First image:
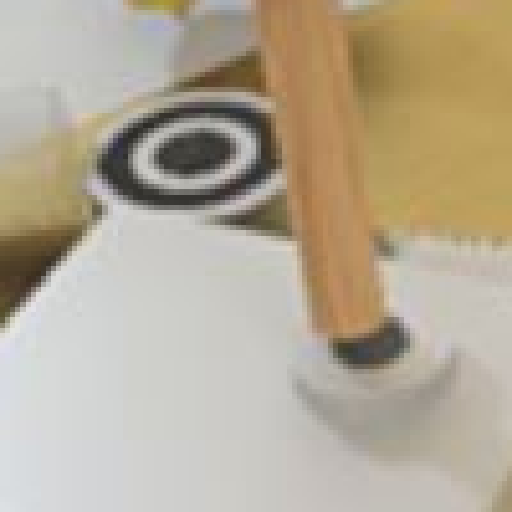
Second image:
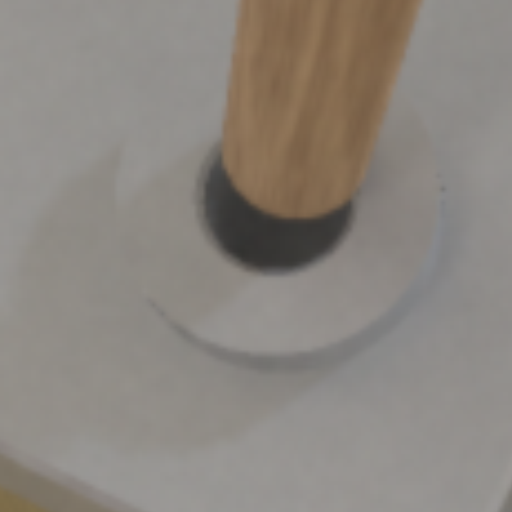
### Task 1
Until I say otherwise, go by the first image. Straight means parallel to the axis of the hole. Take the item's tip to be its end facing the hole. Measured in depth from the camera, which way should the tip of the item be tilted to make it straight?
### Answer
Away from the camera

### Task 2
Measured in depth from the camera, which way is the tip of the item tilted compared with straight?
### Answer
Toward the camera

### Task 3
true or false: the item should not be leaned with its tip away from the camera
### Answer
false

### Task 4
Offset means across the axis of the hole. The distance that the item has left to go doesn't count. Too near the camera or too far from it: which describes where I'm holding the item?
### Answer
Too far from it.

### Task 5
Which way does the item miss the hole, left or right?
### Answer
left

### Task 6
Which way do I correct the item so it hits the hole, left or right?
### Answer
right
